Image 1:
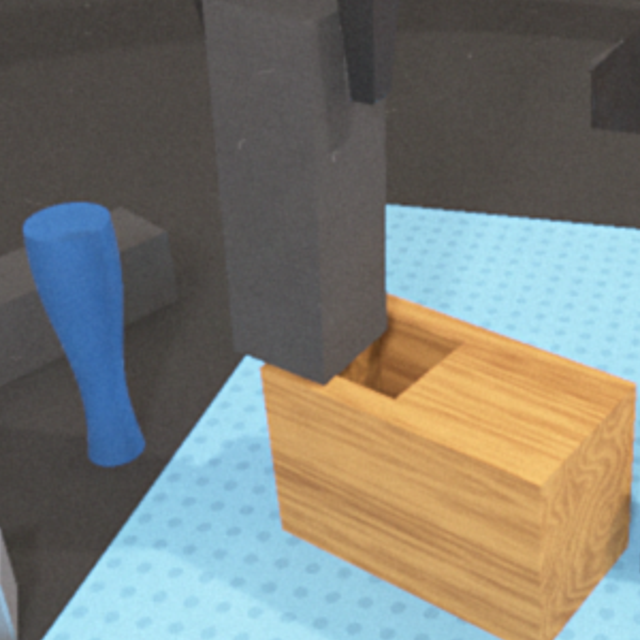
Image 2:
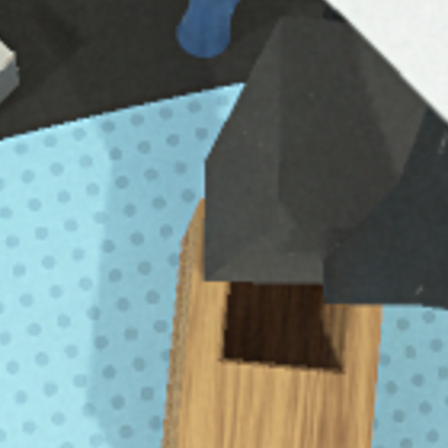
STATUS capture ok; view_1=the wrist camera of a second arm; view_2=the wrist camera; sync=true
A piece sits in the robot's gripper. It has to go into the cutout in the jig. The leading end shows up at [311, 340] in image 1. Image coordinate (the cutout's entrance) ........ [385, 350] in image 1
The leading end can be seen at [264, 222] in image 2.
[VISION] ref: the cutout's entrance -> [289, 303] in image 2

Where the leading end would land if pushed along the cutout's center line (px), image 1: [312, 343]
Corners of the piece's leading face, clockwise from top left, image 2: [204, 161], [323, 166], [323, 284], [203, 281]
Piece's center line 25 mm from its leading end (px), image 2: [283, 206]
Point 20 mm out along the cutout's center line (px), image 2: [307, 292]
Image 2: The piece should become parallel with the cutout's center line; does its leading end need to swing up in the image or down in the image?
Down
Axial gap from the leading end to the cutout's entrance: 1 mm
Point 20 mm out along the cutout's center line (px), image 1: [380, 288]
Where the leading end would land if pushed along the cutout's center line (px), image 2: [263, 223]
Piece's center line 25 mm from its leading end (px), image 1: [308, 264]
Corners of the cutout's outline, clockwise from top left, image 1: [306, 360], [376, 309], [462, 340], [394, 396]
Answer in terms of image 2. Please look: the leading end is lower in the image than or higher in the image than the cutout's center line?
Higher
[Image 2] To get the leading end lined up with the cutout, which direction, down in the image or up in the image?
Down
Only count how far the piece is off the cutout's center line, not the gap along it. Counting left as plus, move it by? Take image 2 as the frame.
-6 mm
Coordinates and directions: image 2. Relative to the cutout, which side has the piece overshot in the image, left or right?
Left
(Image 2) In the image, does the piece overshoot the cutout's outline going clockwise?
No.
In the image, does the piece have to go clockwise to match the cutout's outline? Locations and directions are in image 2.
Yes.
